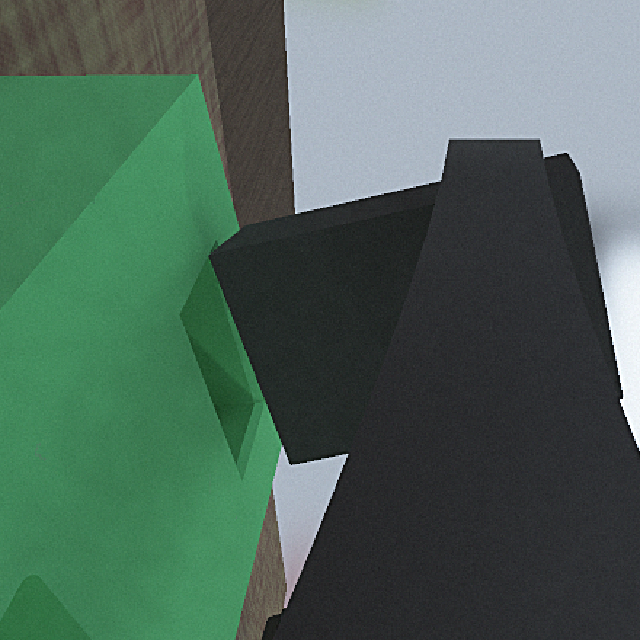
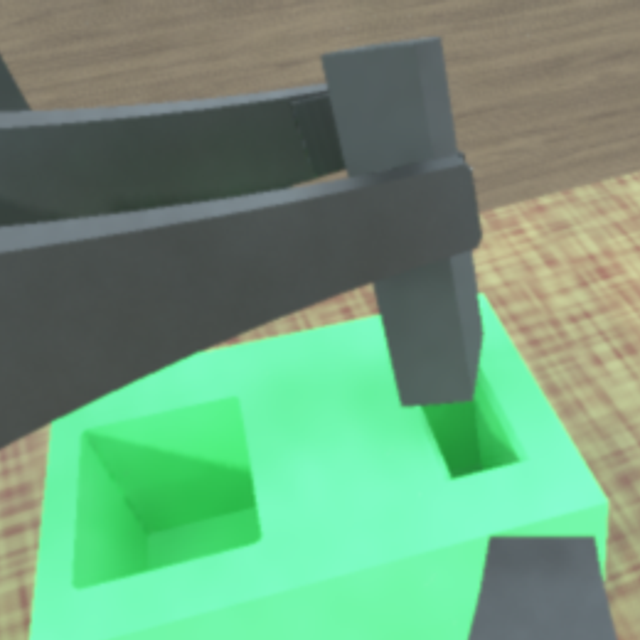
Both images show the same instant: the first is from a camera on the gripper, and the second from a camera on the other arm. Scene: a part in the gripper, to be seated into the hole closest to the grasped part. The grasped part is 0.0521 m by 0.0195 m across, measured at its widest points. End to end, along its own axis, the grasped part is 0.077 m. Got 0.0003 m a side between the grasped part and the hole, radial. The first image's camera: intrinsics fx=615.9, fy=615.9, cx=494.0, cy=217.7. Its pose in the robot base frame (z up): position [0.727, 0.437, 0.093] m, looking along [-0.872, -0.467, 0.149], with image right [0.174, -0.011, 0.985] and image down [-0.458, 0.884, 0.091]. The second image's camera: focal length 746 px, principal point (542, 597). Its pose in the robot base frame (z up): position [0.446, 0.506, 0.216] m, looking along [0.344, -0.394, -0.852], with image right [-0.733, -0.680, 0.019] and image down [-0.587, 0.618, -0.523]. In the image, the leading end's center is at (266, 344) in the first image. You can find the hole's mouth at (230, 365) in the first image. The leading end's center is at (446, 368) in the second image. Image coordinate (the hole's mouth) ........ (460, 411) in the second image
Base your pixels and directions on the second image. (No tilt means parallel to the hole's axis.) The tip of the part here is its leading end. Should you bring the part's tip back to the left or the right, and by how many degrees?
The left, 2°
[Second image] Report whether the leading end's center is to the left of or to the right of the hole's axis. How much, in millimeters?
Left, 2.2 mm
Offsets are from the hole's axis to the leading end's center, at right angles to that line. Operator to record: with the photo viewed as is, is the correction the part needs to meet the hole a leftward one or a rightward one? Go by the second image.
Rightward
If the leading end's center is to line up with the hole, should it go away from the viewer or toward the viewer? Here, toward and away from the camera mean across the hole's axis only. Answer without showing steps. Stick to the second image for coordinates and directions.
Toward
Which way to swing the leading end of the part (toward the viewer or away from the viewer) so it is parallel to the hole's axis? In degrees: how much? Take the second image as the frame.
Away, 13 degrees
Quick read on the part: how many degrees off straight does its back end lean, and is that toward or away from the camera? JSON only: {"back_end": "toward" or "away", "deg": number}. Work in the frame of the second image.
{"back_end": "away", "deg": 13}
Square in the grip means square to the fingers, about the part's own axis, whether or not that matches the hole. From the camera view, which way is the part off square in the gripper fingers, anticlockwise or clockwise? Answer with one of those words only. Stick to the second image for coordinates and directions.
clockwise
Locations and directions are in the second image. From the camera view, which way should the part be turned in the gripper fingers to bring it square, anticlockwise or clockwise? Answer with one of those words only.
anticlockwise
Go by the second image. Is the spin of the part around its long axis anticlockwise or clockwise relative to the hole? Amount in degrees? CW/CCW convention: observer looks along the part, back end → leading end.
Clockwise, 19 degrees
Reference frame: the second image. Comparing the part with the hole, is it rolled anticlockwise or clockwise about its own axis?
Clockwise
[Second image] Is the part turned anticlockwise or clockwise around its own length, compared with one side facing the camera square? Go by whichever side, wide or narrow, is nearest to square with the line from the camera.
Clockwise
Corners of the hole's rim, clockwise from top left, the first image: (216, 251), (262, 403), (242, 469), (185, 314)
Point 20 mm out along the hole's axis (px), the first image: (316, 362)
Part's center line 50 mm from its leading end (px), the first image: (478, 298)
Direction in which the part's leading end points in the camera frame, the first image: [-0.97, 0.22, 0.06]
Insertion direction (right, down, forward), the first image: [-1.00, 0.02, -0.07]
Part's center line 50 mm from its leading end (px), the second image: (411, 175)
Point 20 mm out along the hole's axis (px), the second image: (452, 351)
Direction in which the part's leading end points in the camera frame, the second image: [0.10, 0.78, 0.61]
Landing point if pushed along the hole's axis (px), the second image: (450, 397)
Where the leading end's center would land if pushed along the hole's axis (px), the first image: (221, 345)
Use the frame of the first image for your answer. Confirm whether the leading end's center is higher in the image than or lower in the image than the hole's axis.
Higher
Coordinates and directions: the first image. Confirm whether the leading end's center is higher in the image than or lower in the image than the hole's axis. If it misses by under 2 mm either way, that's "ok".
Higher
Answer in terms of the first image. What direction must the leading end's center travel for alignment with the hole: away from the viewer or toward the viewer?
Away
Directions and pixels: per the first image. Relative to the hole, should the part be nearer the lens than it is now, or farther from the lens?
Farther
